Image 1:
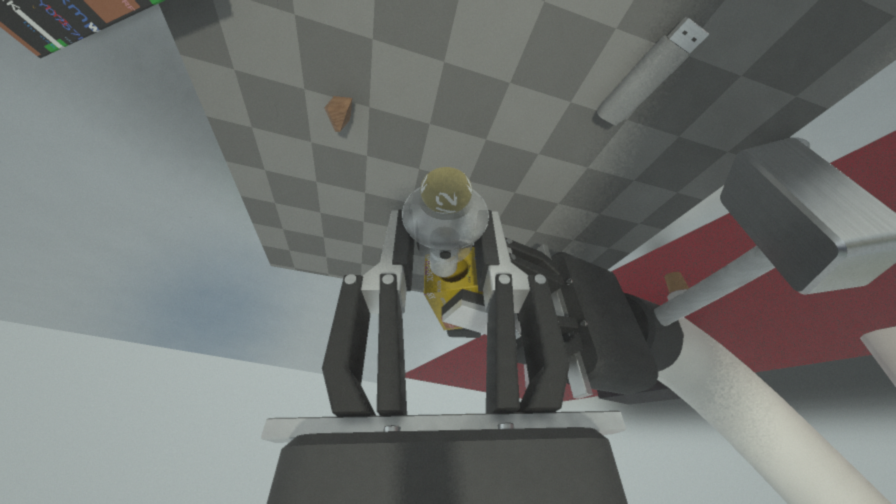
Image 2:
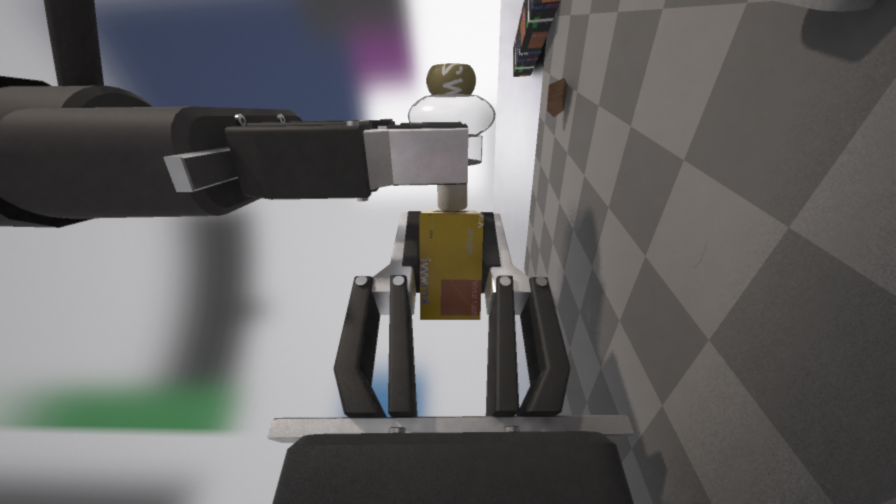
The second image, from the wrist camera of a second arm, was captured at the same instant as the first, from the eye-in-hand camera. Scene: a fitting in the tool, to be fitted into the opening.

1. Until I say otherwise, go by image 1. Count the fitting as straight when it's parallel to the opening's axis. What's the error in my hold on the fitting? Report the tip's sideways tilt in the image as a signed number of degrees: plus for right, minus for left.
-13°
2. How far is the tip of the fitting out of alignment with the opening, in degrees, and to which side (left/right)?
13 degrees, left
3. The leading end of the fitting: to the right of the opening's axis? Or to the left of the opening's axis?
left
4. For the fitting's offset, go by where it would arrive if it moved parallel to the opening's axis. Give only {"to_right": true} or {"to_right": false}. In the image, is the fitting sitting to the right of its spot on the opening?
{"to_right": false}
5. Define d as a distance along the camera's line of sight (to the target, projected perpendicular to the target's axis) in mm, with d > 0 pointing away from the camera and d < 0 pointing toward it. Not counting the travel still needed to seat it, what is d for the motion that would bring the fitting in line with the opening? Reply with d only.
-2.7
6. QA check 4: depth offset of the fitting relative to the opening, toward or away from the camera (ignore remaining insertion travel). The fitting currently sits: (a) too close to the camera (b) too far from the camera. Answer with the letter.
b
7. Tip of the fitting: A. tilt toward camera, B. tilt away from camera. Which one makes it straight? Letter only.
A
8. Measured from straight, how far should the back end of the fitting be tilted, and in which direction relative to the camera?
6°, away from the camera
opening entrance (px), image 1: x=453, y=268
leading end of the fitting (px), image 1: x=443, y=266
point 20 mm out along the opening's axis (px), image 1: x=445, y=247
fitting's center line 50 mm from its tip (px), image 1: x=445, y=205
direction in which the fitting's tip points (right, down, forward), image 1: [-0.04, 0.62, 0.78]
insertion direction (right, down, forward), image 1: [0.21, 0.63, 0.75]
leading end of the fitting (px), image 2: x=452, y=207
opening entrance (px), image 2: x=450, y=211
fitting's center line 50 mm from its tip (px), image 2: x=451, y=103
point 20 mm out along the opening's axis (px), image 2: x=450, y=171
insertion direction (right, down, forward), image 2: [-0.01, 0.99, 0.16]
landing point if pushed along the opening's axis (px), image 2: x=452, y=211
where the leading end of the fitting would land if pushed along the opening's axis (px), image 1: x=444, y=268
